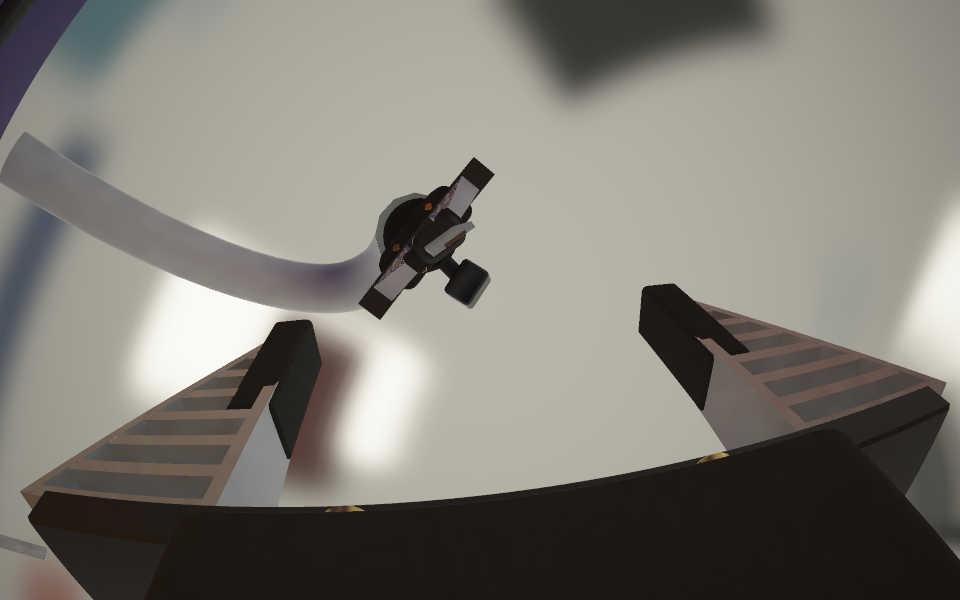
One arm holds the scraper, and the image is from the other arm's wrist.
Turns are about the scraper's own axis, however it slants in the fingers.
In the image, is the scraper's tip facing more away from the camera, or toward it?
toward
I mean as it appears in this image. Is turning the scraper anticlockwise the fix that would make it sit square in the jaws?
yes
